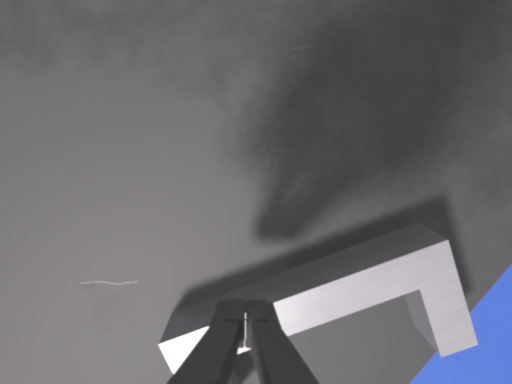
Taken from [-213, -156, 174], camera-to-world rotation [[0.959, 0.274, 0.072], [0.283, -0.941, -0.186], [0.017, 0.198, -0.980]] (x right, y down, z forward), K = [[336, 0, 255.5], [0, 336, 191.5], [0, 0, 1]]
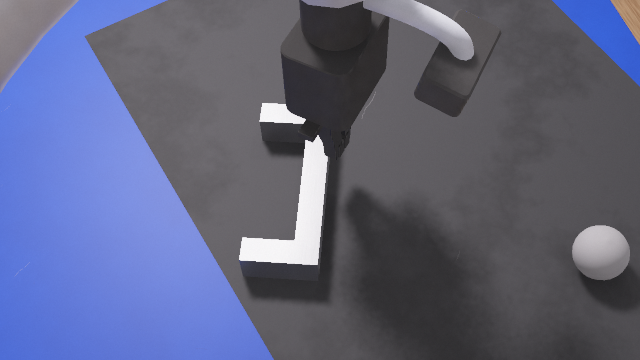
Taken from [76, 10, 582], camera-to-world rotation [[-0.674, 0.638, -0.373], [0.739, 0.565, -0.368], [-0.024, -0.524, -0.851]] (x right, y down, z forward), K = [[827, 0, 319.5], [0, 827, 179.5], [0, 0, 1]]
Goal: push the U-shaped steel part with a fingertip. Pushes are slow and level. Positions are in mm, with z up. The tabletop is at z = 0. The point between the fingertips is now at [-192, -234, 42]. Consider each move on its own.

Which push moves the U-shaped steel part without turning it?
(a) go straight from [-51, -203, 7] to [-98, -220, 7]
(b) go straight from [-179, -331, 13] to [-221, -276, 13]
(a)

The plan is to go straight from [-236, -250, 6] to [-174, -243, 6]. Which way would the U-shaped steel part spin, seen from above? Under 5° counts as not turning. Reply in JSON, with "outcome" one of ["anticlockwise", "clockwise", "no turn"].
{"outcome": "anticlockwise"}

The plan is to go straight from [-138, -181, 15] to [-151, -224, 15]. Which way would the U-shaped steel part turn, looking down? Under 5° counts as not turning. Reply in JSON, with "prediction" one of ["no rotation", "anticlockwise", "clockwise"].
{"prediction": "clockwise"}

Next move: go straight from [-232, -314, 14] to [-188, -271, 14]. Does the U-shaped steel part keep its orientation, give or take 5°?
Yes

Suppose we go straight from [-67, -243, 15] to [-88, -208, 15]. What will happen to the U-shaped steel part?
It slides, and turns counterclockwise by about 15° (seen from above).

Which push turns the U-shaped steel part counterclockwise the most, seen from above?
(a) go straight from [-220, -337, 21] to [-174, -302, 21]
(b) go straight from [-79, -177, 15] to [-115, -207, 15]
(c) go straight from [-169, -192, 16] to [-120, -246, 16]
(a)

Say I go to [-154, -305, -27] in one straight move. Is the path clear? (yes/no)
no

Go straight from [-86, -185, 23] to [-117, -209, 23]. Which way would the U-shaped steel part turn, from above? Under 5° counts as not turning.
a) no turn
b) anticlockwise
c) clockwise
a

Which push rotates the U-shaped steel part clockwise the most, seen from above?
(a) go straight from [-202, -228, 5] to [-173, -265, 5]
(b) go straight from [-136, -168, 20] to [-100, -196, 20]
(b)
